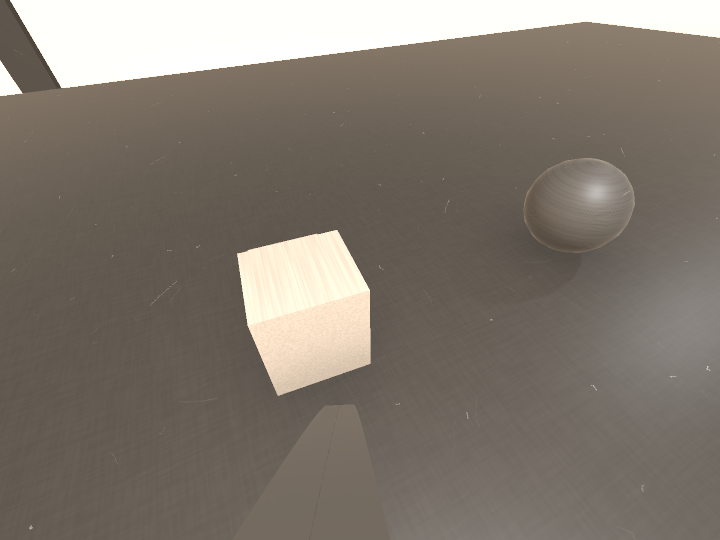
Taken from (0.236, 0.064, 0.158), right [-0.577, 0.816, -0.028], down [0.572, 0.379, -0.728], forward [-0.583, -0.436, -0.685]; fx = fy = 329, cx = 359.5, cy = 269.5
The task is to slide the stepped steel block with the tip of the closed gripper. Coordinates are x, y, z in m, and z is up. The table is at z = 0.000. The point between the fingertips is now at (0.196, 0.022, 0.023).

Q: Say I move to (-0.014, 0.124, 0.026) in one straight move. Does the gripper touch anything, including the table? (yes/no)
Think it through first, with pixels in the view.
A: Path of the gripper's tip: (340, 415) to (666, 232)
Height above the table: 0.023 m to 0.026 m
Nothing is in the way.
Answer: no
